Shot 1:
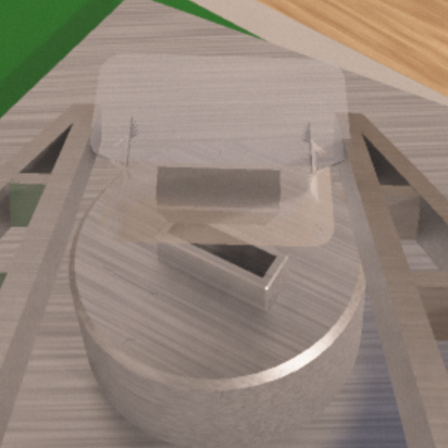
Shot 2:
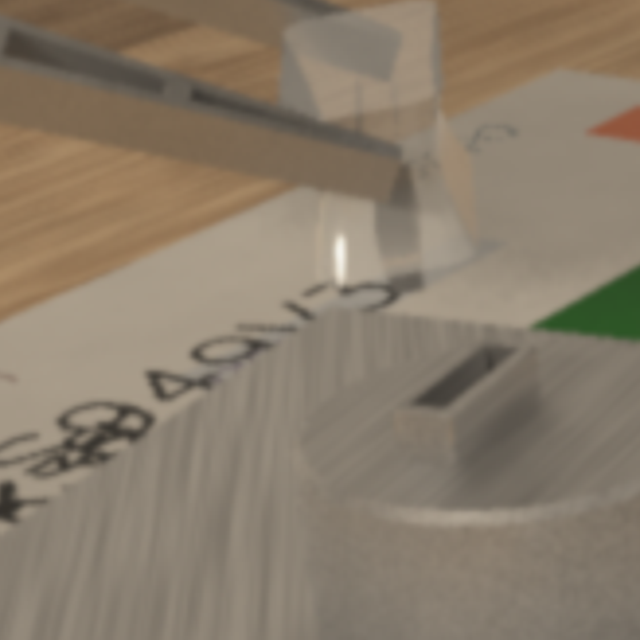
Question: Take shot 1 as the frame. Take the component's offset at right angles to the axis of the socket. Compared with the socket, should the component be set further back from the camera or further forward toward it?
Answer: Further back
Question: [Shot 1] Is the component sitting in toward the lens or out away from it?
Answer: in
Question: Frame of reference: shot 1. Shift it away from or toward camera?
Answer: Away
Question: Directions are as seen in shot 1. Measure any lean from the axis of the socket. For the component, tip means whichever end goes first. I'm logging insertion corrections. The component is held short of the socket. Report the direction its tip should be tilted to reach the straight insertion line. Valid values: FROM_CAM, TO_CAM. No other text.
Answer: TO_CAM
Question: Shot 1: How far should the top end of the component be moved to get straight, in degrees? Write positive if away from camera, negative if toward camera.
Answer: +6°
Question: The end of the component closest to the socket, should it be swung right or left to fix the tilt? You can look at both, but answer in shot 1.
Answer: It should be swung right.
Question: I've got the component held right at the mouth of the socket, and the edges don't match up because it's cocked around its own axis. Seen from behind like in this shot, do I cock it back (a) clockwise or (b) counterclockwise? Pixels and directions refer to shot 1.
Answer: a
